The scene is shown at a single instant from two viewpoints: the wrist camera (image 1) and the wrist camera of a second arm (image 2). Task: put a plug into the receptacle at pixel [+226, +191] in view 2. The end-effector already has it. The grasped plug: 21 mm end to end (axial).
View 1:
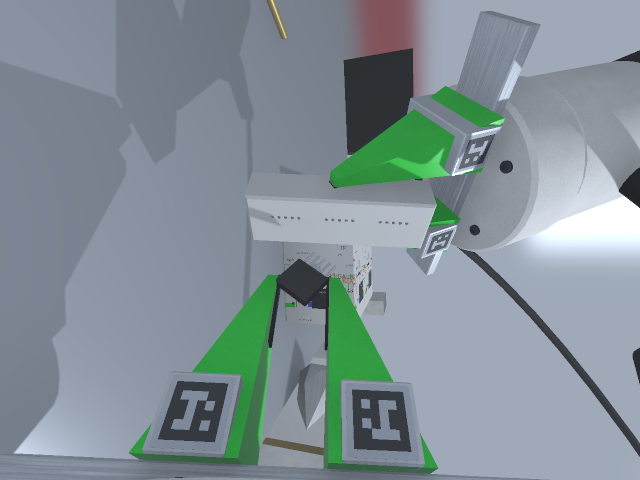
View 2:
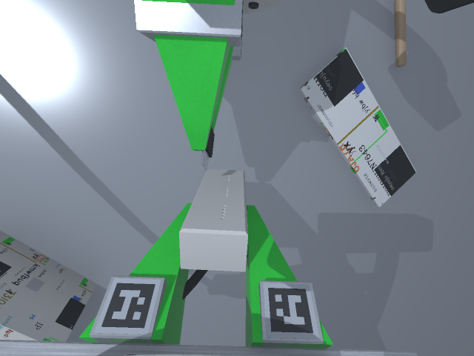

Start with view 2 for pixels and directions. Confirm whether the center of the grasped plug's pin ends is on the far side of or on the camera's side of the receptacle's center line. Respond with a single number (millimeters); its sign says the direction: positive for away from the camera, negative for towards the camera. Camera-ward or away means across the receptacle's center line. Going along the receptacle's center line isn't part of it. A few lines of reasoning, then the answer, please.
View 2: tip at (204, 166), receptacle at (226, 191)
View 1: tip at (324, 259), receptacle at (339, 220)
Let g be the gap along the axis, d the offset away from view 2's camera, and s the offset to the right in view 2
s ≈ -10.9 mm
In view 2 it looks 11.5 mm out along the axis: 0.92 g + 0.39 d + 0.02 s = 11.5
In view 1 it looks -5.6 mm across the axis (right is positive): -1.0 d - 0.02 s = -5.6
Solving: g = 10.3 mm, d = 5.8 mm
So: +5.8

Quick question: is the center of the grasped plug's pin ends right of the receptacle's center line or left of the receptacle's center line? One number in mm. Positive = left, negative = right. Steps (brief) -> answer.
Tip at (204, 166), receptacle at (226, 191)
Gap along the axis ≈ 10.3 mm
Pushed straight in, it lands at (204, 186)
Its miss has a component of 22.6 px left
Scale that way ≈ 2.08 px/mm
Offset = 22.6 / 2.08 = 10.9 mm
So: +10.9

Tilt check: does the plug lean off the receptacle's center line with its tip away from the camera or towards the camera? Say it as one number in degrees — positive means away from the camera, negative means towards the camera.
-35

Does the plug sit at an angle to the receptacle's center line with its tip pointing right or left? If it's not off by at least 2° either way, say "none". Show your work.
Tip at (204, 166)
10 mm back along its center line: (206, 147)
If it were straight, that would be at (204, 146)
The difference has a component of 1.8 px right
At about 2.11 px/mm, that's 1.8 / 2.11 = 0.9 mm
Its rear end leans asin(0.9 / 10) = 5° that way, so its tip points left
So: left
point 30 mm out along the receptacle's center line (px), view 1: (339, 283)
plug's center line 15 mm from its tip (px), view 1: (300, 283)
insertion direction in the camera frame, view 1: [0.04, -0.71, 0.70]
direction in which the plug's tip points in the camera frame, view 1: [0.60, -0.53, 0.60]
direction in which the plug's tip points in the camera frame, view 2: [-0.08, 0.96, -0.27]
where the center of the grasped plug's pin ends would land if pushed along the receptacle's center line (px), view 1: (325, 240)
